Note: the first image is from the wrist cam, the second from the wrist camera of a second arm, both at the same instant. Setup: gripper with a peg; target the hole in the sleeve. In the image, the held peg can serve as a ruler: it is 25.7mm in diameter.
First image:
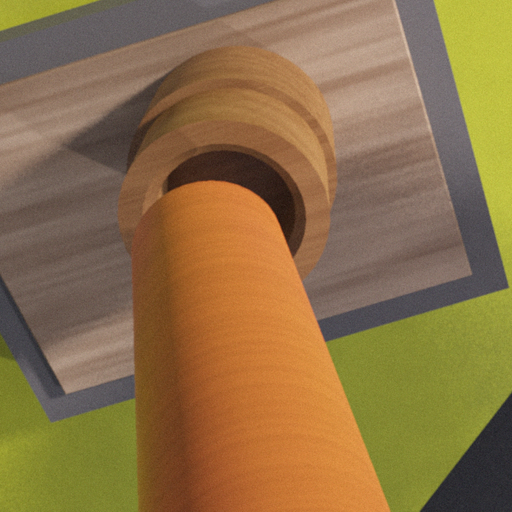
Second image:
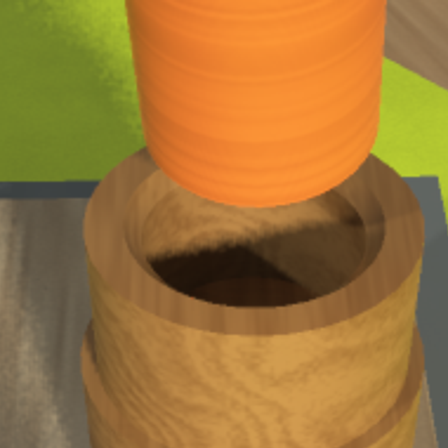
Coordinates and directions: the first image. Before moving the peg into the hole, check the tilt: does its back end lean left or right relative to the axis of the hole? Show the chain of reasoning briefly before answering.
Tip at (208, 249)
50 mm back along its center line: (245, 431)
If it were straight, that would be at (167, 441)
The difference has a component of 75.2 px right
At about 8.35 px/mm, that's 75.2 / 8.35 = 9.0 mm
Its back end leans asin(9.0 / 50) = 10° that way, so its tip points left
Answer: Right
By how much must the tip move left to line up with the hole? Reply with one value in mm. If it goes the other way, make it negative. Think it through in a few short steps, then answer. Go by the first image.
Tip at (208, 249), hole at (225, 219)
Gap along the axis ≈ 12.3 mm
Pushed straight in, it lands at (215, 219)
Its miss has a component of 9.9 px left
Scale that way ≈ 5.46 px/mm
Offset = 9.9 / 5.46 = 1.8 mm
Answer: -1.8
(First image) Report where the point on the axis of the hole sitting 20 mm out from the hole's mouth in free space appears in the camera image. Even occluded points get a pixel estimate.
(215, 271)
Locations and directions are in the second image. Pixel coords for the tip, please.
(260, 117)
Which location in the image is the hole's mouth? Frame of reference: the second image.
(254, 221)
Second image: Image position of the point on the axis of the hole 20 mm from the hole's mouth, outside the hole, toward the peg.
(256, 61)
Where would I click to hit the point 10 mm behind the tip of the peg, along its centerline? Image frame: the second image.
(257, 42)
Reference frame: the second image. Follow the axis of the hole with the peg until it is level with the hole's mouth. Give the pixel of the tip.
(259, 212)
